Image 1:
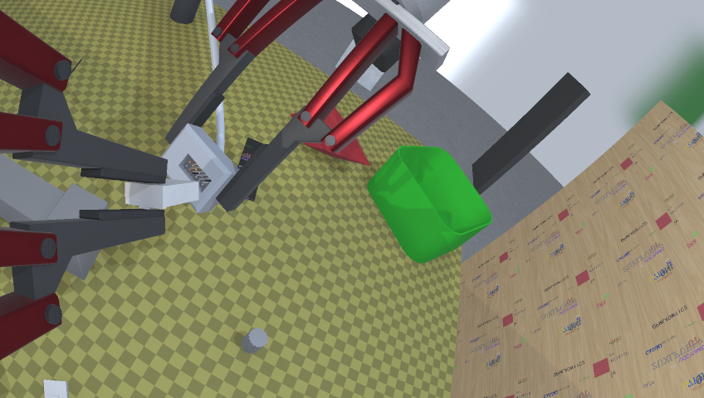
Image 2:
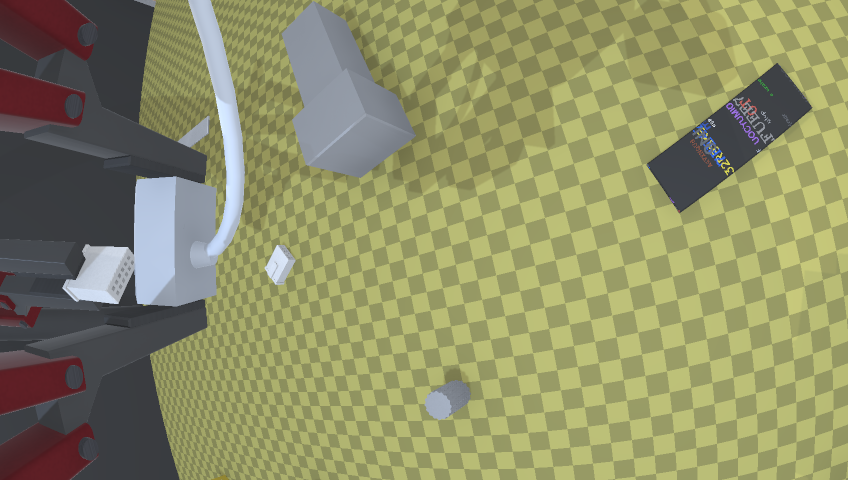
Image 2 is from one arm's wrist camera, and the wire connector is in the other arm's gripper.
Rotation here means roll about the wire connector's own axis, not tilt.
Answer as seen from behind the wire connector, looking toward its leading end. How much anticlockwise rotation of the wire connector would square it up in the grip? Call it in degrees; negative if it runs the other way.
3

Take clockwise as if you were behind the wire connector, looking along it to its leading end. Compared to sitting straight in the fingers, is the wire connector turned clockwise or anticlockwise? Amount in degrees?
clockwise, 3 degrees

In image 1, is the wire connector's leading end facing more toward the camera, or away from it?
away
